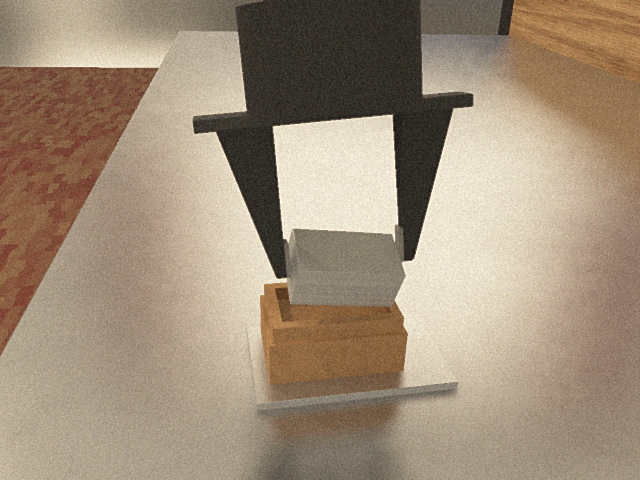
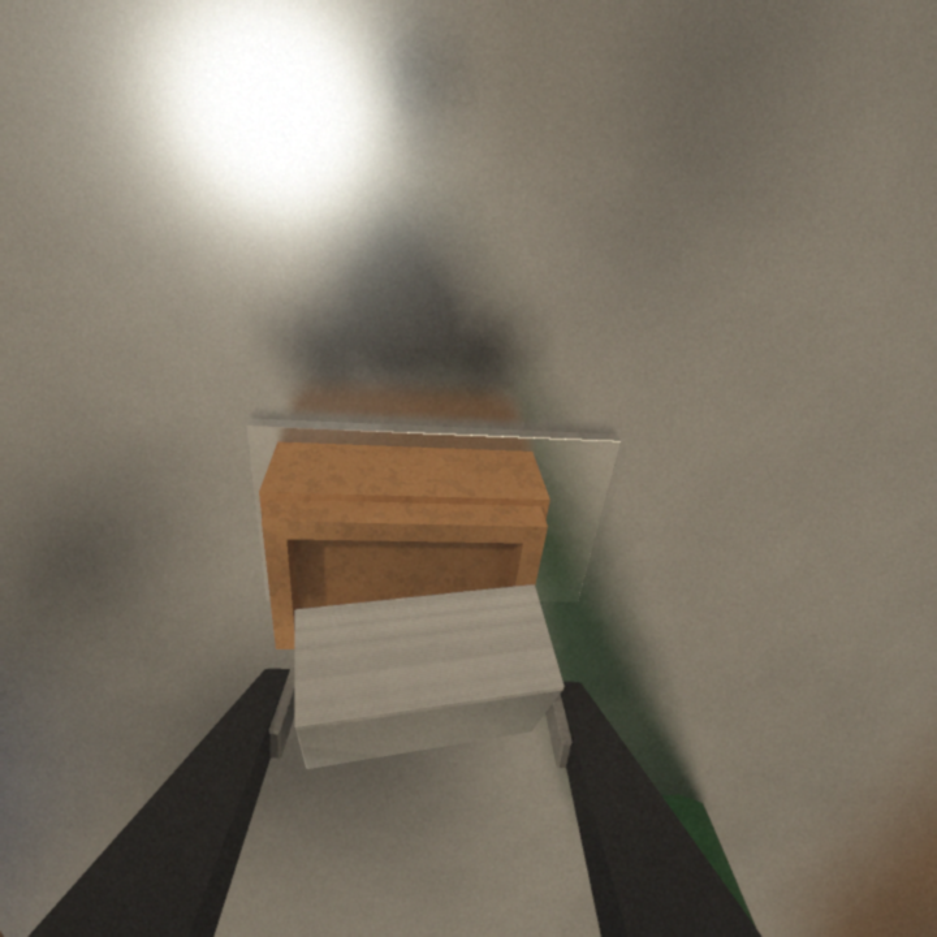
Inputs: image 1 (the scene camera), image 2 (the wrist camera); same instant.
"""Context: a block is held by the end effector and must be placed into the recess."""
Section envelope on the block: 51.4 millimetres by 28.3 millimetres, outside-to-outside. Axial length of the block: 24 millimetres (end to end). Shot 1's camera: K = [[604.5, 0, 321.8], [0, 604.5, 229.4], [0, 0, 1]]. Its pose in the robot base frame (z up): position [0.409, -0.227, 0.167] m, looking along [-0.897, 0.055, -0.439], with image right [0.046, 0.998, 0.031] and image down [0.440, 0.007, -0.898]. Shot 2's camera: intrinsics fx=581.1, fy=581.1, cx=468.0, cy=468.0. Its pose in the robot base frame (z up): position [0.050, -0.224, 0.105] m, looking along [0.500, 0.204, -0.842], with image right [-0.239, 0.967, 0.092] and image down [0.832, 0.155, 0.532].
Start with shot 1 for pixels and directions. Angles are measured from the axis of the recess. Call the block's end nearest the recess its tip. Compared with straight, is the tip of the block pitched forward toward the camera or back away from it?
The tip is pitched back away from the camera.
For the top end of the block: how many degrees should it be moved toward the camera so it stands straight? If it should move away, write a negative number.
-15.8°
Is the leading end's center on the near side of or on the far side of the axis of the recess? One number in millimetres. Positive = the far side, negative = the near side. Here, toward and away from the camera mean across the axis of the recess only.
0
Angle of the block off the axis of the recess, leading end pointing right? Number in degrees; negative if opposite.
-11.4
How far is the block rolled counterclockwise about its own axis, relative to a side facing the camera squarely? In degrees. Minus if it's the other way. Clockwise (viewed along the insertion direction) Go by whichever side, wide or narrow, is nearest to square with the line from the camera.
+24.1
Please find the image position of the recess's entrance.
(331, 300)
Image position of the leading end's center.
(337, 284)
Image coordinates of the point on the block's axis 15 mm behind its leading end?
(344, 263)
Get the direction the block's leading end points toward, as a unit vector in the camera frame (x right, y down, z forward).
[-0.22, 0.72, 0.66]
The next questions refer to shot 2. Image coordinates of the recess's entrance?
(405, 590)
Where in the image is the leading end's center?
(415, 624)
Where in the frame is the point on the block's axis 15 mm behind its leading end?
(424, 689)
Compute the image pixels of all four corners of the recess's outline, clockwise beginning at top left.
(286, 539), (523, 543), (506, 634), (294, 635)
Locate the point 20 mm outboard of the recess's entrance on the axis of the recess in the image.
(405, 656)
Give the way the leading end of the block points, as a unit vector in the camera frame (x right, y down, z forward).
[-0.19, -0.76, 0.62]
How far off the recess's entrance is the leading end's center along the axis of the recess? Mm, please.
10 mm
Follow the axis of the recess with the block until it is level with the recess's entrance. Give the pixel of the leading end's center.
(414, 593)
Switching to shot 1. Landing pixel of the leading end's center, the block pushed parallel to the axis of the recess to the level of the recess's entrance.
(336, 300)
